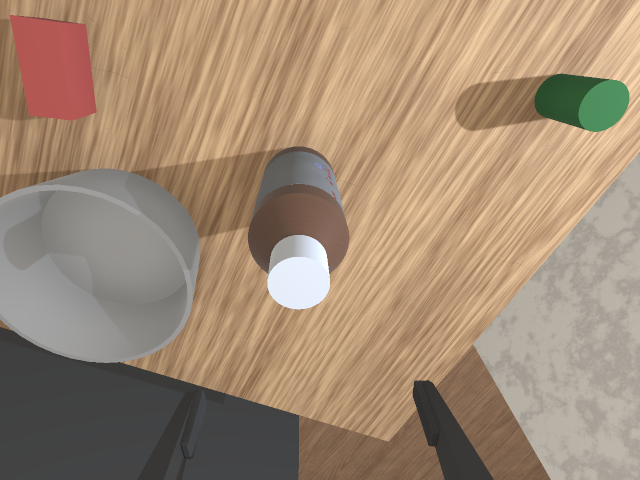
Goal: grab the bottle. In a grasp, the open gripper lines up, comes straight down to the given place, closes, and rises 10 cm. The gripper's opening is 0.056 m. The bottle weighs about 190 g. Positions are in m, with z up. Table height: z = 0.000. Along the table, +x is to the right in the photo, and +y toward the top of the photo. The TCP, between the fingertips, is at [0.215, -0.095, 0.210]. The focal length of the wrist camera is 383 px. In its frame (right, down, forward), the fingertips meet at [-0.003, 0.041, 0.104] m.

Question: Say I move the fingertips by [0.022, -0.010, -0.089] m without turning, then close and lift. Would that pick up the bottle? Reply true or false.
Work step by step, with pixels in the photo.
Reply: Open fingertips: [294, 259] and [407, 256]
Their height above the table: 0.121 m
Way in: a finger hits the bottle at [289, 277].
Answer: false

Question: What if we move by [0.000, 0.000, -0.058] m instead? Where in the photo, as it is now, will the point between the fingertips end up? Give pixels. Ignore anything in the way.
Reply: [306, 276]

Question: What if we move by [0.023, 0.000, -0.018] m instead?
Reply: [381, 342]

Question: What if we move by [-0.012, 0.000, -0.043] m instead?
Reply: [274, 297]
